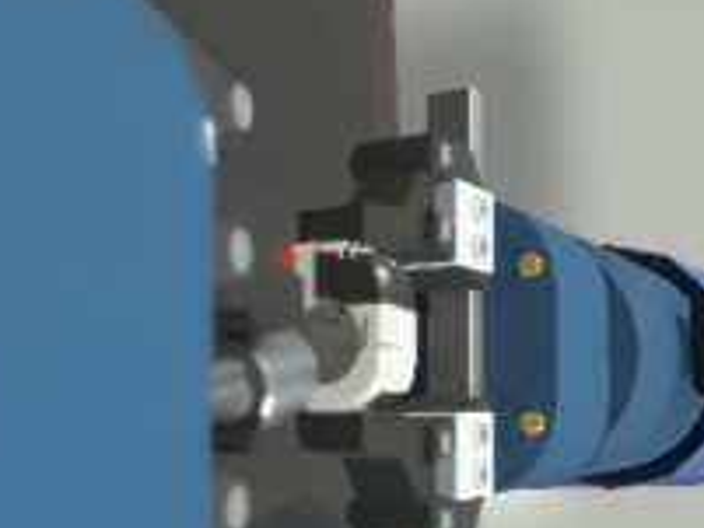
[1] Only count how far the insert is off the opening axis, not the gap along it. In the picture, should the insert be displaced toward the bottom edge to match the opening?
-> No
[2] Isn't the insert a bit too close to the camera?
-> Yes
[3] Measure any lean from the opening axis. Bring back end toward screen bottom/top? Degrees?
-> Toward screen top, 10°
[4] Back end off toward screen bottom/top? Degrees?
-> Toward screen bottom, 10°
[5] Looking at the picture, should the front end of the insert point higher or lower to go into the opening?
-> lower
